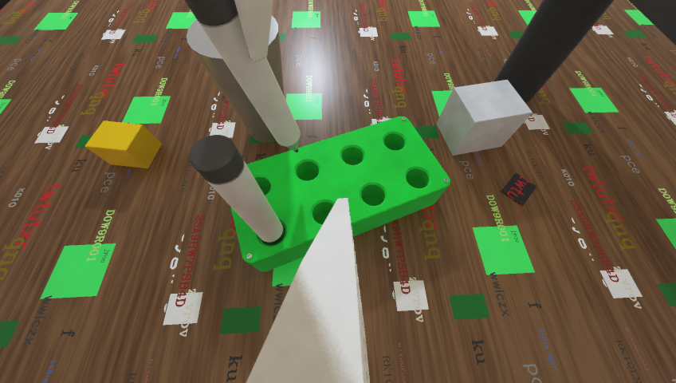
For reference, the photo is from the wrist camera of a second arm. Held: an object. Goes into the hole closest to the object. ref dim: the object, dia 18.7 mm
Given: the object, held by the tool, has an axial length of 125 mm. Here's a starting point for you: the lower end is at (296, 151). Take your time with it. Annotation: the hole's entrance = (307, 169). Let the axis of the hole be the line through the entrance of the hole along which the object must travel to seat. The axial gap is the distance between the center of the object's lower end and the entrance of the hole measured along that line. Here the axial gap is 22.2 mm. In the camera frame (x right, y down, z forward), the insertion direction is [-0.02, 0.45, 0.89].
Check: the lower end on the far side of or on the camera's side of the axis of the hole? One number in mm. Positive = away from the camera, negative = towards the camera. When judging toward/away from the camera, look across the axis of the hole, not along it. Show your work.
Lower end at (296, 151), hole at (307, 169)
Gap along the axis ≈ 22.2 mm
Pushed straight in, it lands at (300, 166)
Its miss has a component of 4.8 px away from the camera
Scale that way ≈ 0.93 px/mm
Offset = 4.8 / 0.93 = 5.2 mm
Final answer: +5.2

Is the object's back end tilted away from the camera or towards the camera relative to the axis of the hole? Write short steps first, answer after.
Lower end at (296, 151)
50 mm back along its center line: (275, 111)
If it were straight, that would be at (285, 104)
The difference has a component of 4.9 px towards the camera
At about 1.13 px/mm, that's 4.9 / 1.13 = 4.3 mm
Its back end leans asin(4.3 / 50) = 5° that way, so its lower end points away from the camera
Final answer: towards

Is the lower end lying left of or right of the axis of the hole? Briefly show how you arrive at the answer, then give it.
Lower end at (296, 151), hole at (307, 169)
Gap along the axis ≈ 22.2 mm
Pushed straight in, it lands at (300, 166)
Its miss has a component of 5.7 px left
Scale that way ≈ 1.12 px/mm
Offset = 5.7 / 1.12 = 5.1 mm
Final answer: left

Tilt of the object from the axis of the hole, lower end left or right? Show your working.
Lower end at (296, 151)
50 mm back along its center line: (275, 111)
If it were straight, that would be at (285, 104)
The difference has a component of 11.5 px left
At about 1.58 px/mm, that's 11.5 / 1.58 = 7.3 mm
Its back end leans asin(7.3 / 50) = 8° that way, so its lower end points right
Final answer: right
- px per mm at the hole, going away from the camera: 0.9
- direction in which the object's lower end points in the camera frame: [0.10, 0.34, 0.94]
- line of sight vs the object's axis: 34°
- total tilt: 10°
